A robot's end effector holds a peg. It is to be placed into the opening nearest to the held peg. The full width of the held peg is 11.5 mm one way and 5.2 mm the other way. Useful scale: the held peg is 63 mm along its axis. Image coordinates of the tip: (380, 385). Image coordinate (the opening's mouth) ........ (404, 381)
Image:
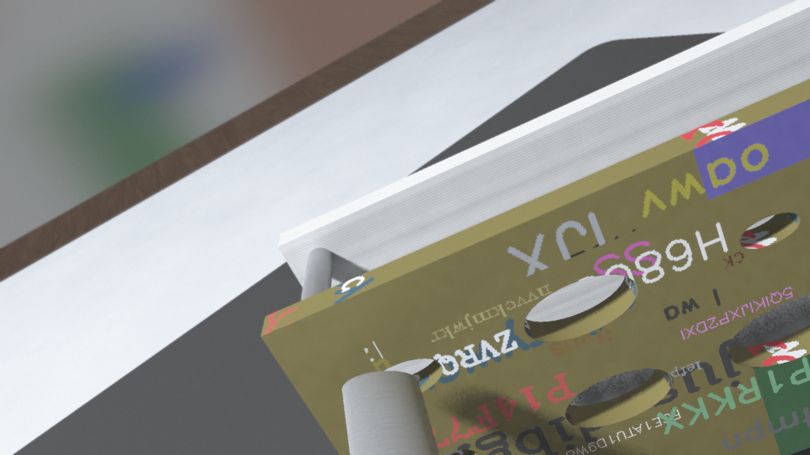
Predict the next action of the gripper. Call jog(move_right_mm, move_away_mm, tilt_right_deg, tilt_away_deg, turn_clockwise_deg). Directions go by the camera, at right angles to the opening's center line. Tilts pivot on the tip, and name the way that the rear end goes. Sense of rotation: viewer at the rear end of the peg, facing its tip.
jog(3.7, 4.3, -6, 2, -25)
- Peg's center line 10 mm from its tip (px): (389, 428)
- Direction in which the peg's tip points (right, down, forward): [-0.15, -0.39, 0.91]
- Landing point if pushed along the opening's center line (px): (379, 360)
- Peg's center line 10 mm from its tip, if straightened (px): (382, 431)
